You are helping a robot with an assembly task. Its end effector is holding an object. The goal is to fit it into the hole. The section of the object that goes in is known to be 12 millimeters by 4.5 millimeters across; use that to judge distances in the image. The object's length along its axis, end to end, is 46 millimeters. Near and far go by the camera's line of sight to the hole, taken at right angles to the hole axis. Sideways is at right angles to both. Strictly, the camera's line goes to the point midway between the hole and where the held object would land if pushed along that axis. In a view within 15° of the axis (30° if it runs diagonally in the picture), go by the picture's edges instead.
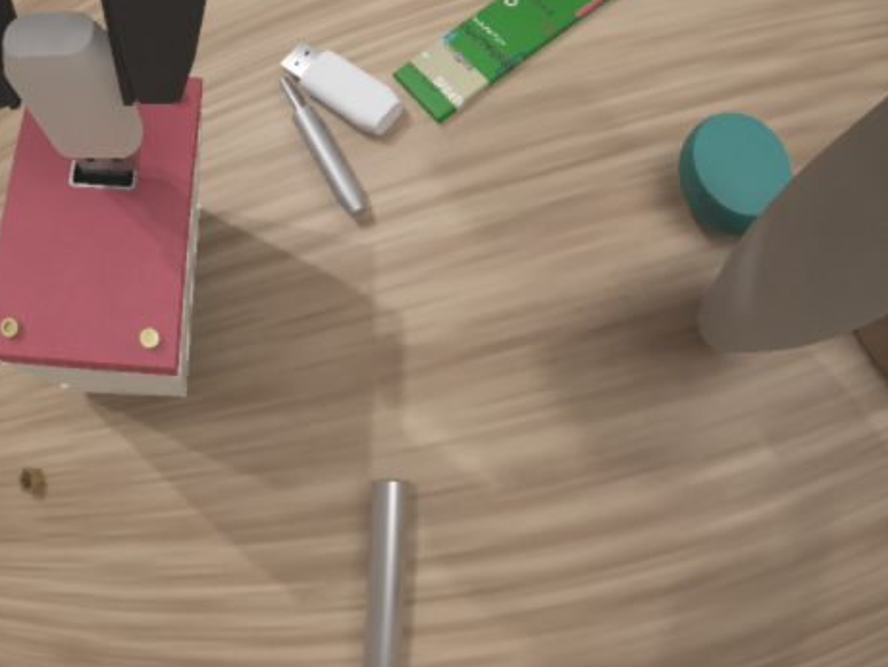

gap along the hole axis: 4 mm
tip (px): x=110, y=160
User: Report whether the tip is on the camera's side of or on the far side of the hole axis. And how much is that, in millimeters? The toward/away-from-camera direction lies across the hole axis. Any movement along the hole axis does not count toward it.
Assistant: 1 mm to the far side
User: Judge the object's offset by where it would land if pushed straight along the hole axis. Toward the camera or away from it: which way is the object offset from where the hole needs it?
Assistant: Away
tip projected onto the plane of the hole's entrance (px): x=112, y=167
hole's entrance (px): x=103, y=173
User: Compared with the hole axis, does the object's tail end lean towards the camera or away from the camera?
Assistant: towards
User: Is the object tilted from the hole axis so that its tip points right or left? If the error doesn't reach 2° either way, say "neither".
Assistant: right
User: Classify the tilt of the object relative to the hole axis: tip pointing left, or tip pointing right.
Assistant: right
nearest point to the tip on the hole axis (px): x=101, y=166
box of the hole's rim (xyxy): [71, 160, 135, 187]
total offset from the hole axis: 2 mm
